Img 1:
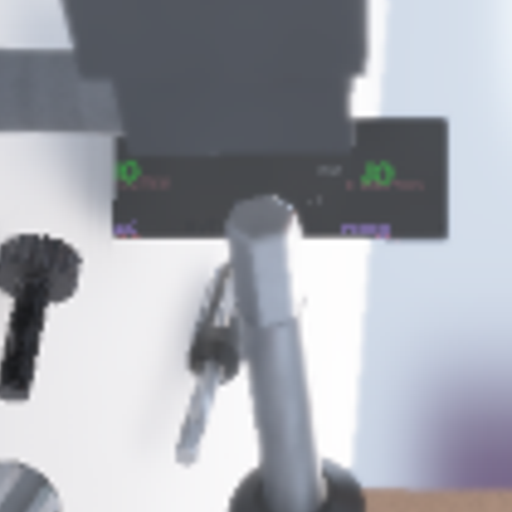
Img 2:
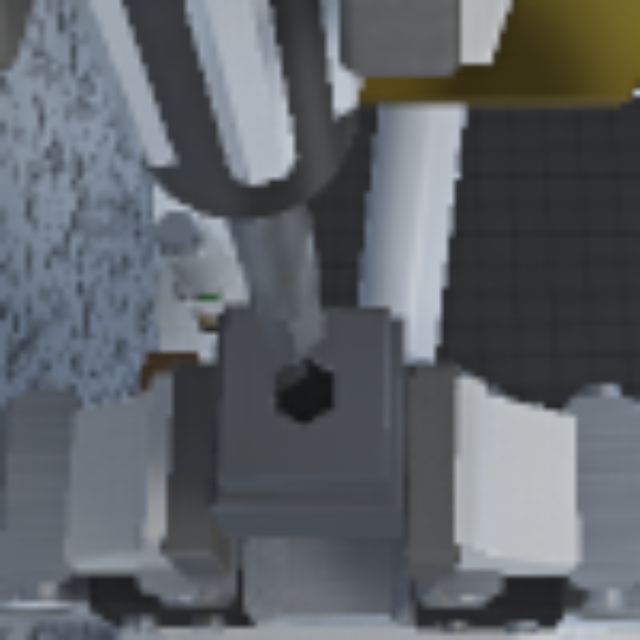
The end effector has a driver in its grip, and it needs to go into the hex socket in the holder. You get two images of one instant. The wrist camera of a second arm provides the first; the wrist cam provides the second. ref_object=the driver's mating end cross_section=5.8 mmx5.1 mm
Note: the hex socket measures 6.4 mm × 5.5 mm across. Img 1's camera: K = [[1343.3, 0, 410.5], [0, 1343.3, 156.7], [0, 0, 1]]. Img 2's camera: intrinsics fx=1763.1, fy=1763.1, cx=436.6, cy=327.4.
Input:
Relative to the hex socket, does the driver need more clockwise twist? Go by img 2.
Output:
Yes.

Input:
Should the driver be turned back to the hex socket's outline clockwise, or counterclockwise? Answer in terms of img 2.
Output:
clockwise

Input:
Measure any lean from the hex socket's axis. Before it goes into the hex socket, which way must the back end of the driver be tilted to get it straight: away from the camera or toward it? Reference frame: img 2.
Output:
The back end must be tilted 2.0° toward the camera.

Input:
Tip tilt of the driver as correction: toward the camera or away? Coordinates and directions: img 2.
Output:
As correction, the tip should be tilted 2.0° away from the camera.

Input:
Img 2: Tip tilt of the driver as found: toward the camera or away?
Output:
As found, the tip is tilted 2.0° toward the camera.

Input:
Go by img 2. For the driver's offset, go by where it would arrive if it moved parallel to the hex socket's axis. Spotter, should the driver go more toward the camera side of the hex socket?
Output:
Yes
